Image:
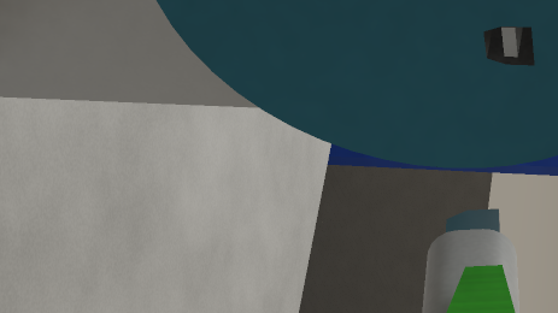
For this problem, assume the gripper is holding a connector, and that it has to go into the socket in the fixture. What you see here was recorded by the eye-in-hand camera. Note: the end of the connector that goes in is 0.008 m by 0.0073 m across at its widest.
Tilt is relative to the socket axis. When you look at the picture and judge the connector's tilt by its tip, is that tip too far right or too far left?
The tip is too far left.
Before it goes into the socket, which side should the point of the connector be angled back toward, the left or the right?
It should be angled back toward the right.
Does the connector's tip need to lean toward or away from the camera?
It needs to lean toward the camera.
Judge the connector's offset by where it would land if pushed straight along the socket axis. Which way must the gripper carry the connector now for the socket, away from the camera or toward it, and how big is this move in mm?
Away from the camera, 0.6 mm.
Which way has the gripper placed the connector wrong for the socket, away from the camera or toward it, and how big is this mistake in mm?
Toward the camera, 0.6 mm.
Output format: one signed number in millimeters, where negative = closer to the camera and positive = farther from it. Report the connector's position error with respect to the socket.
-0.6
